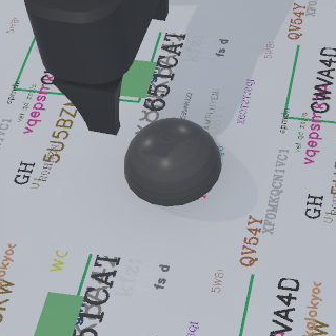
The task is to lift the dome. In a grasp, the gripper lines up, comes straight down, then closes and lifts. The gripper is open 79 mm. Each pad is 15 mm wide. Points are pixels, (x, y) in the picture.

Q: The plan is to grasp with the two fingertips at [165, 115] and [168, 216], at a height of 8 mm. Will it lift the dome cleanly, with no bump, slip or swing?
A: Yes.
